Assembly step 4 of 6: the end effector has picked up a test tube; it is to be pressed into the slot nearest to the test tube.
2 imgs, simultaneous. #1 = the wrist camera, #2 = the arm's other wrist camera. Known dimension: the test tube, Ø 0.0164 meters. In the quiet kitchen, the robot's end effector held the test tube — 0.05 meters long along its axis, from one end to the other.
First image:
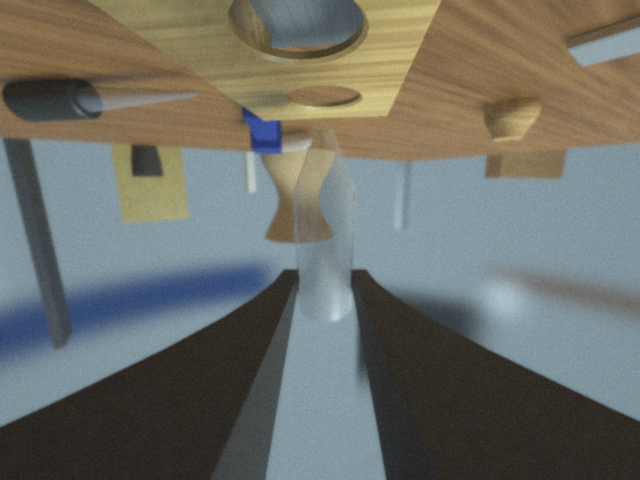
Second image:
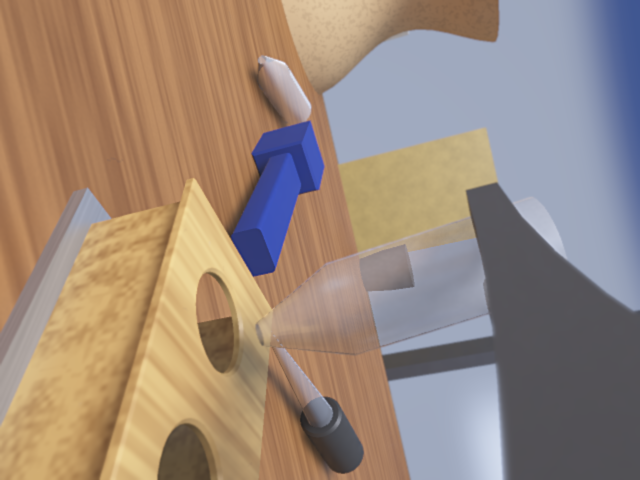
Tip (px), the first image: (324, 129)
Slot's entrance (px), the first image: (323, 99)
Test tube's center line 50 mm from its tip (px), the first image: (324, 303)
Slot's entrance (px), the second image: (221, 321)
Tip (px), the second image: (259, 334)
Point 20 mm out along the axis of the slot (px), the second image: (325, 300)
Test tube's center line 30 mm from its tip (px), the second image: (426, 281)
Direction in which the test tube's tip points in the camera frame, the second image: [-0.95, 0.31, 0.08]
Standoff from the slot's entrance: 8 mm
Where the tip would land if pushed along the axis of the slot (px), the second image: (215, 343)
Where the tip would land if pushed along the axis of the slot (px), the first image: (324, 92)
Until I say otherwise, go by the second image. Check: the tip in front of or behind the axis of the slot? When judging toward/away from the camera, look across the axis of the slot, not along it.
In front
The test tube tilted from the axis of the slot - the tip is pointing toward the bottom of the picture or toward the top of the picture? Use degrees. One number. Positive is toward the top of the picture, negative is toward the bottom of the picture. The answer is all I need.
-6
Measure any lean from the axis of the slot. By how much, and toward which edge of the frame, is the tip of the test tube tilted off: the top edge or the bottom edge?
6° toward the bottom edge
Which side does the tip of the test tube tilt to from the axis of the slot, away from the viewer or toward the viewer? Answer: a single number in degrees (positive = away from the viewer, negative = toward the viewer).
-7
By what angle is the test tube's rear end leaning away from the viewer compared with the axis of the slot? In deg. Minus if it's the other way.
+7
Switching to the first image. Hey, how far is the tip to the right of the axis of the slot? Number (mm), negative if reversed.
0
